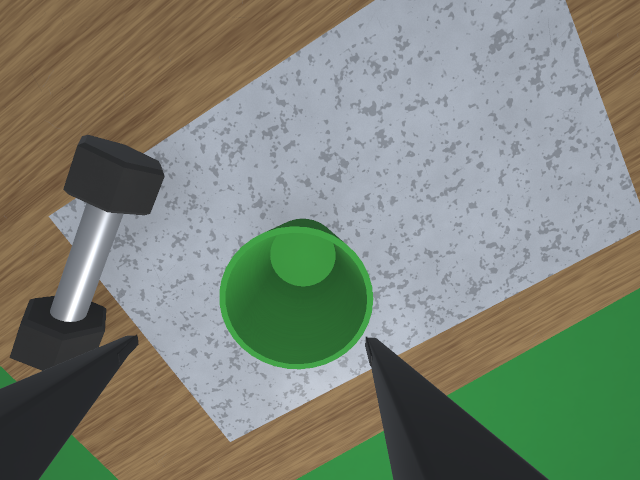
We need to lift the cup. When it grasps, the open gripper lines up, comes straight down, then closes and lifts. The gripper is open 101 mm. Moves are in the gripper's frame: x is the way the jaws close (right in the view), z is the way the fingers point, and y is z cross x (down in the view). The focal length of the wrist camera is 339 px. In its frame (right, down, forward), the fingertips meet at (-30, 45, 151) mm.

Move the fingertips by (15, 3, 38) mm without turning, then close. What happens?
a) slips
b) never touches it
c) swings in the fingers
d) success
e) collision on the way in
b

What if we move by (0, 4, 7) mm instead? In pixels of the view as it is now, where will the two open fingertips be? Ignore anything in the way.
(146, 340) and (362, 342)
